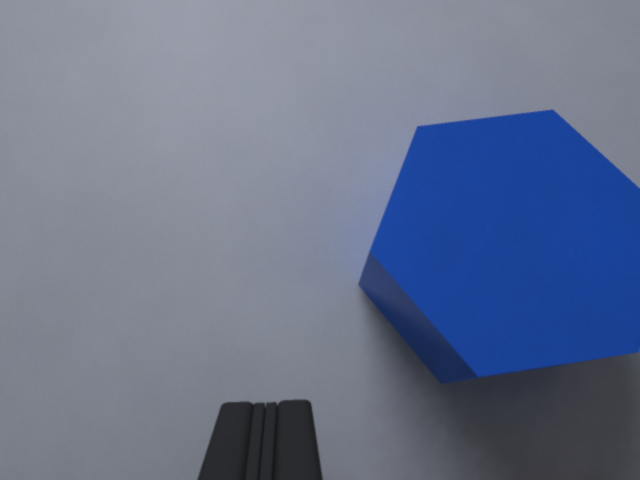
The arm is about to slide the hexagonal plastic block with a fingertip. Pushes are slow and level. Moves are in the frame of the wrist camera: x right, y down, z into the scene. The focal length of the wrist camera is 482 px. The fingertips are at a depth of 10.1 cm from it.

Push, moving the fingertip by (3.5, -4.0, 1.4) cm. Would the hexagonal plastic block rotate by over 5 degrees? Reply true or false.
true
